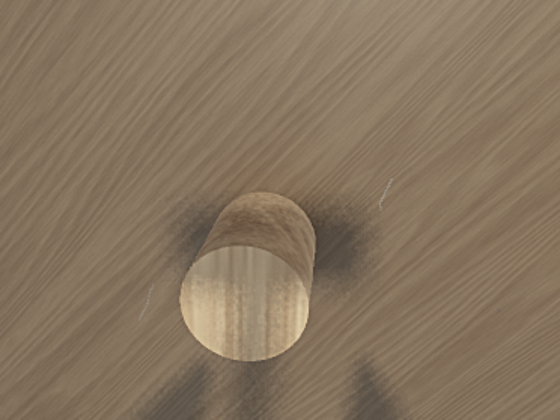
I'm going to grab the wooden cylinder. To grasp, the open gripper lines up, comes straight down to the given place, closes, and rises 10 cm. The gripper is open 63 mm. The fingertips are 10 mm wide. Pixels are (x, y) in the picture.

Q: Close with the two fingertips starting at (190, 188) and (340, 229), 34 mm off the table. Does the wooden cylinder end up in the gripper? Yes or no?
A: No
